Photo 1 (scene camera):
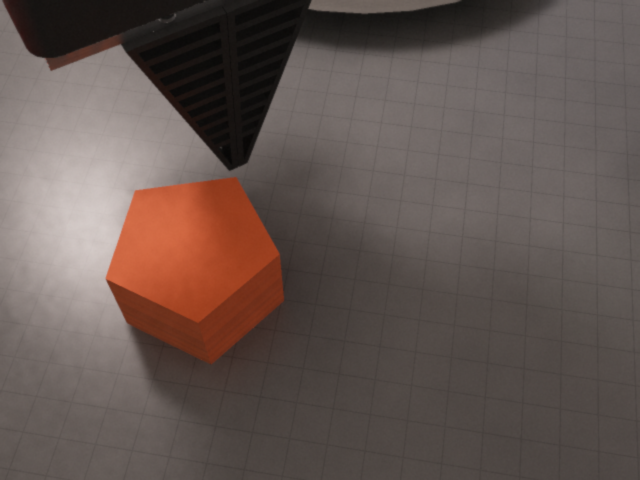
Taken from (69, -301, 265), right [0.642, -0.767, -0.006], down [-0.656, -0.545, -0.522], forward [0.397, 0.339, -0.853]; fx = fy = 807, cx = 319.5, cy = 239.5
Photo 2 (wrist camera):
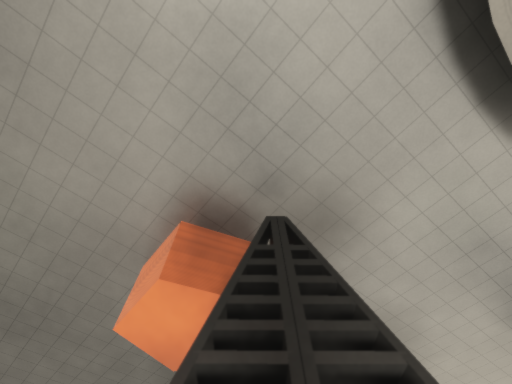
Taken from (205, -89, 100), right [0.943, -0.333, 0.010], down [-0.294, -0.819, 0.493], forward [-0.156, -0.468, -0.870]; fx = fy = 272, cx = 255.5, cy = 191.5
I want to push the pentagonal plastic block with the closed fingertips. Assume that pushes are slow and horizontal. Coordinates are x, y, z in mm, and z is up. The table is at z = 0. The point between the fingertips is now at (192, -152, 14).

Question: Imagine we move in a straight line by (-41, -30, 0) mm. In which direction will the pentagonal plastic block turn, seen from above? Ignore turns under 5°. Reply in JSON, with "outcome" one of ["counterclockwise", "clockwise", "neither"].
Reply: {"outcome": "clockwise"}

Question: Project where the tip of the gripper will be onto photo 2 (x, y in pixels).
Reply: (210, 298)

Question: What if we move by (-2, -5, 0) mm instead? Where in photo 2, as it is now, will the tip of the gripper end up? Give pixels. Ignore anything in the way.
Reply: (276, 235)
